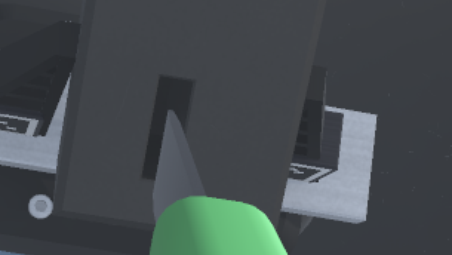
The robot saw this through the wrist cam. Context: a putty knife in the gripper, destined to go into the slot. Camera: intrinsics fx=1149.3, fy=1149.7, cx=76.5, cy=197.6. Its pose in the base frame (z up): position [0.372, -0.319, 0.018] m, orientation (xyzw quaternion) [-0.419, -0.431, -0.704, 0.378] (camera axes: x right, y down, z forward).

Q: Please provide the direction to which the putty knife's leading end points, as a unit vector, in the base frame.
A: [0.00, 0.98, 0.19]
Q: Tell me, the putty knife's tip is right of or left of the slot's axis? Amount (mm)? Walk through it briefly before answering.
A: Leading end at (162, 152), slot at (167, 130)
Gap along the axis ≈ 17.0 mm
Pushed straight in, it lands at (155, 125)
Its miss has a component of 11.3 px left
Scale that way ≈ 6.48 px/mm
Offset = 11.3 / 6.48 = 1.7 mm
Final answer: left, 1.7 mm
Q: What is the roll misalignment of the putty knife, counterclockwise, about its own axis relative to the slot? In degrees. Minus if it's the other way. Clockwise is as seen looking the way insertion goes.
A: 0
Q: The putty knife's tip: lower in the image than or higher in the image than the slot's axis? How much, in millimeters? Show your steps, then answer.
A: Leading end at (162, 152), slot at (167, 130)
Gap along the axis ≈ 17.0 mm
Pushed straight in, it lands at (155, 125)
Its miss has a component of 5.0 px up in the image
Scale that way ≈ 6.33 px/mm
Offset = 5.0 / 6.33 = 0.8 mm
Final answer: higher, 0.8 mm
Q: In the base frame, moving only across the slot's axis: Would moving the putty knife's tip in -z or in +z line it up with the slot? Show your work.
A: Move right ≈ 1.7 mm, along [-0.36, -0.18, 0.91]
Move down in the image ≈ 0.8 mm, along [0.93, -0.07, 0.36]
z: 1.7 × 0.91 + 0.8 × 0.36 = 1.8 mm
Final answer: +z
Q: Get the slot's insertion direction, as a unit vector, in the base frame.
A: [0.00, 0.98, 0.19]
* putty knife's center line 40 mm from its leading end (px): (186, 243)
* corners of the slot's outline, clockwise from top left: (159, 76), (193, 81), (174, 183), (141, 178)
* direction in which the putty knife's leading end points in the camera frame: [0.01, -0.28, 0.96]
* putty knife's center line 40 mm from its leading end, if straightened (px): (186, 243)
